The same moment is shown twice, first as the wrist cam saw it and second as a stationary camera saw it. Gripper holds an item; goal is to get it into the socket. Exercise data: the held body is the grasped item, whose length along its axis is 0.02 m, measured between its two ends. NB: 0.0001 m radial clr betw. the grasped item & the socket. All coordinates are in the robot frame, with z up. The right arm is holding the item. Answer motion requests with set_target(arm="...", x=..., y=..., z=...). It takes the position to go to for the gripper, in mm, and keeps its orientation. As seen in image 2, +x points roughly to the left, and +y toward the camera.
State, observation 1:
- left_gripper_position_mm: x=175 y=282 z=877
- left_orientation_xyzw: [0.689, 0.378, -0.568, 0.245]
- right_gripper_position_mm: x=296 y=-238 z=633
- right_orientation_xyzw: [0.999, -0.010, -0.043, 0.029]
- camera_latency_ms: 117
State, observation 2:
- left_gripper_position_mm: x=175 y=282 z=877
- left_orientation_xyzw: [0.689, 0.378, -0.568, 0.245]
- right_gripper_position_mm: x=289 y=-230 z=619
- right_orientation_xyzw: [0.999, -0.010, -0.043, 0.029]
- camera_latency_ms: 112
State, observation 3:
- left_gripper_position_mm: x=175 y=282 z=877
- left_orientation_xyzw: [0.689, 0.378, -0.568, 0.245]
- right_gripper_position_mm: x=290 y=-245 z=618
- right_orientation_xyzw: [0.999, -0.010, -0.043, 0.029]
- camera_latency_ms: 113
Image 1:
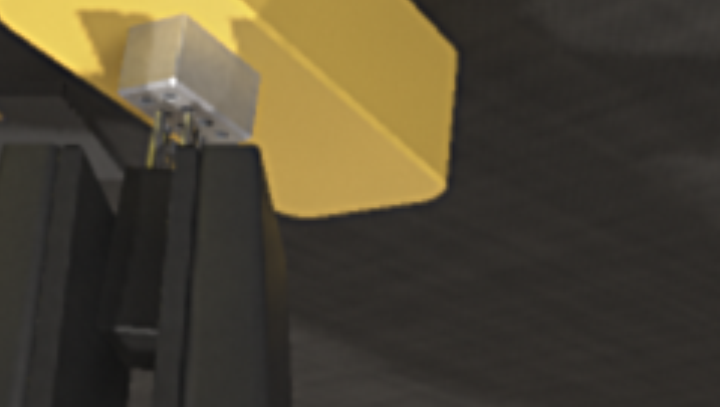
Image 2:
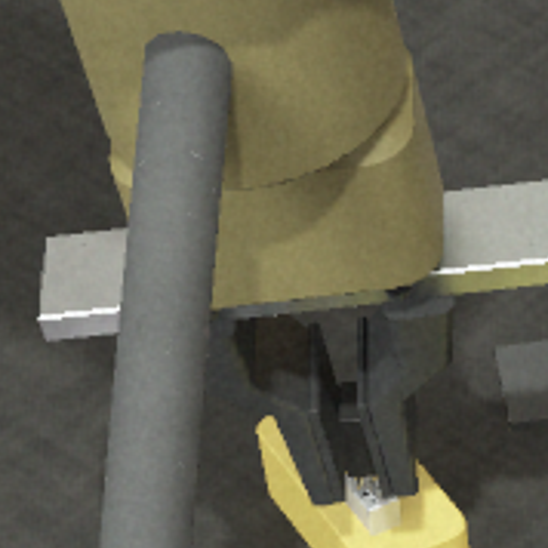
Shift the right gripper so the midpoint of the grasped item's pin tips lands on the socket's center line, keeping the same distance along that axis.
set_target(arm="right", x=290, y=-245, z=618)

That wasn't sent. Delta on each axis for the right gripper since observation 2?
x=1 y=-15 z=-1

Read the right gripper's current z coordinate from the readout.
618 mm

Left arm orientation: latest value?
[0.689, 0.378, -0.568, 0.245]

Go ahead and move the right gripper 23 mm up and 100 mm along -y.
set_target(arm="right", x=290, y=-345, z=641)
